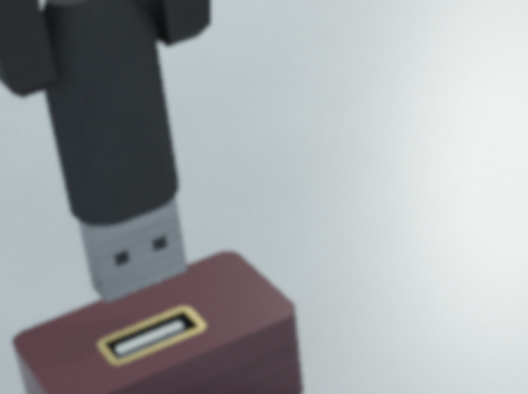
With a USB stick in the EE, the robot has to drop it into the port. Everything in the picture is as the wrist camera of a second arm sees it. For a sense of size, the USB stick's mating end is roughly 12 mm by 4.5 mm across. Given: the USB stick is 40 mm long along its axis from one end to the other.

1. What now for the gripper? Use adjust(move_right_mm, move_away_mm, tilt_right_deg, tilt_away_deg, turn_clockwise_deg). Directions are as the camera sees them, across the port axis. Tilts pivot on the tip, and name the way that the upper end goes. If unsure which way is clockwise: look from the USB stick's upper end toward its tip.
adjust(0.1, 0.1, 0, 0, 0)
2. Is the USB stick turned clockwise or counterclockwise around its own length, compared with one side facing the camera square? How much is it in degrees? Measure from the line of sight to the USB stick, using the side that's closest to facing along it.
counterclockwise, 19 degrees
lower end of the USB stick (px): (140,279)
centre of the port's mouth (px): (151,335)
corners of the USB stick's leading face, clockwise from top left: (91,288), (173,255), (189,271), (105,304)
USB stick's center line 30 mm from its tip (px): (100,68)
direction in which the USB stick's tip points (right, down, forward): [0.17, 0.80, 0.58]
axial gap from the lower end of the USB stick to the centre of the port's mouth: 9.2 mm
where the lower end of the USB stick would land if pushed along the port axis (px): (150,335)
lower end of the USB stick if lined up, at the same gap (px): (140,279)
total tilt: 0 degrees
